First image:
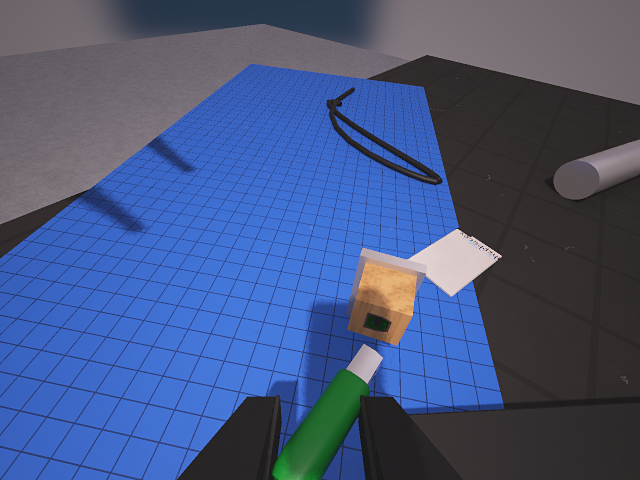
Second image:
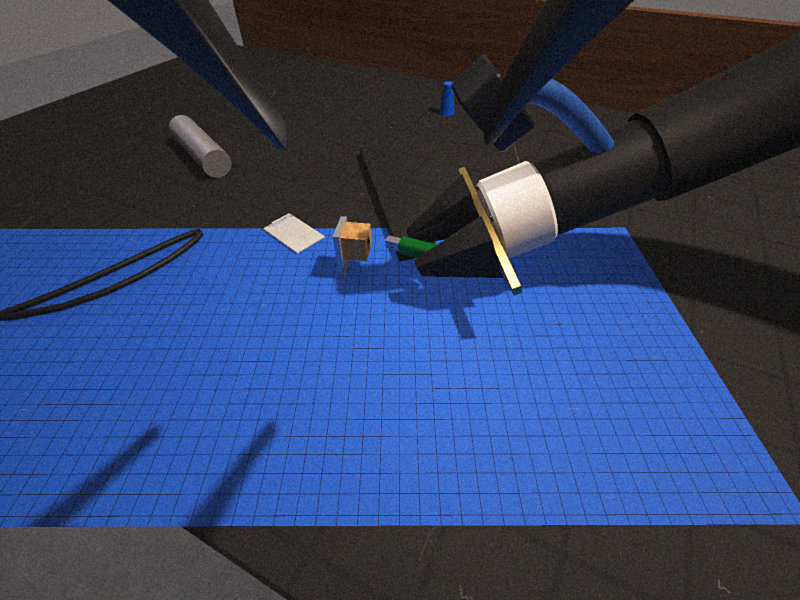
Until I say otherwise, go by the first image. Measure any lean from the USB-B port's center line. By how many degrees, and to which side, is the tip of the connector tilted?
18° to the right

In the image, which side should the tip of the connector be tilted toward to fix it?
Left

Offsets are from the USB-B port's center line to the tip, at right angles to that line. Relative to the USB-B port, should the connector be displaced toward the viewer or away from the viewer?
Away from the viewer

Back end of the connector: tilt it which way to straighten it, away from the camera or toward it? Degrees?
Away from the camera, 6°

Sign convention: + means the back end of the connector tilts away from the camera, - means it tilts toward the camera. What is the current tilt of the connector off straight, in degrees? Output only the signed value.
-6

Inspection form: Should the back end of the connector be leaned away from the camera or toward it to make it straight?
The back end should be leaned 6° away from the camera.
